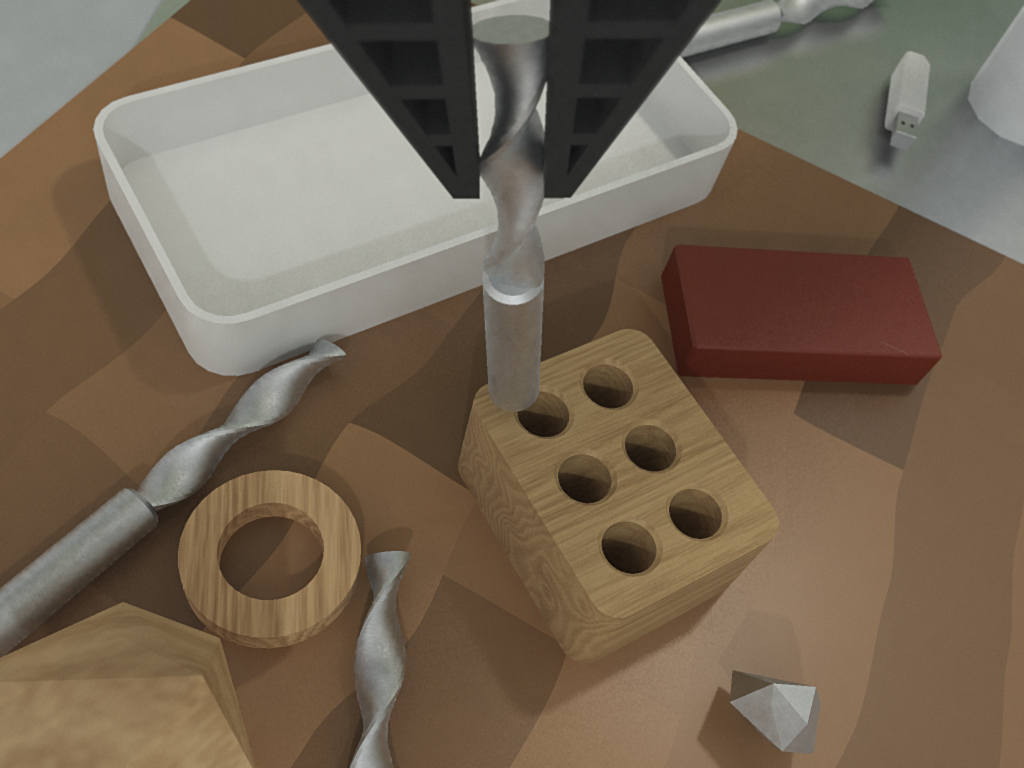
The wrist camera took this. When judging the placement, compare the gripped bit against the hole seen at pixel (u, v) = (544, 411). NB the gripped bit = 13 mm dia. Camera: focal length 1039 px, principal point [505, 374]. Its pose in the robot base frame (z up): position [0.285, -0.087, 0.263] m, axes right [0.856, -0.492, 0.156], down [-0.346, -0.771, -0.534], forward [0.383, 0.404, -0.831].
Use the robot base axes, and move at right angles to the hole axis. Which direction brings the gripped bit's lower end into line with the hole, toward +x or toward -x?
+x
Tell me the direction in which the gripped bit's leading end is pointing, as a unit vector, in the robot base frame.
[0.20, 0.01, -0.98]
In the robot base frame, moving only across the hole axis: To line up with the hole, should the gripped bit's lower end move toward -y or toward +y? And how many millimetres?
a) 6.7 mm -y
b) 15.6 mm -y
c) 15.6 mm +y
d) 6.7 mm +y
a
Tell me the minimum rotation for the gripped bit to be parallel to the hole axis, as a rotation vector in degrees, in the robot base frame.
[-1, 11, 0]
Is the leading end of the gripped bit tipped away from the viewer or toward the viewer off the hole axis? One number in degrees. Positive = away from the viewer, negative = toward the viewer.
9
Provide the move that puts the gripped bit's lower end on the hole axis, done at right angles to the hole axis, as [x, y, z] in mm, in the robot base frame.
[6.2, -6.7, 0.0]
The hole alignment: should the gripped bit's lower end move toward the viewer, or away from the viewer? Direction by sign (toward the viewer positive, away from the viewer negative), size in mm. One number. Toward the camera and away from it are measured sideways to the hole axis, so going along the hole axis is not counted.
0.0
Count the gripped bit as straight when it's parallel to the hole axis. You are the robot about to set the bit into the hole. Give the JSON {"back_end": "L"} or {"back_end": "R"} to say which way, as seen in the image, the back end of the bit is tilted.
{"back_end": "L"}
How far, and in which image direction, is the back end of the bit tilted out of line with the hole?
7° to the left
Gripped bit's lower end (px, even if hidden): [513, 390]
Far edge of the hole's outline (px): [551, 390]
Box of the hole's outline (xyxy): [518, 389, 569, 434]
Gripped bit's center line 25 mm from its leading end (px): [513, 344]
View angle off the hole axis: 33°
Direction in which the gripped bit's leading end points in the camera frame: [0.01, 0.44, 0.90]
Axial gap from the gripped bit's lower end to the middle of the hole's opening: 4.6 mm
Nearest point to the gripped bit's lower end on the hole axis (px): [547, 402]
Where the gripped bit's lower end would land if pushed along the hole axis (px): [510, 400]
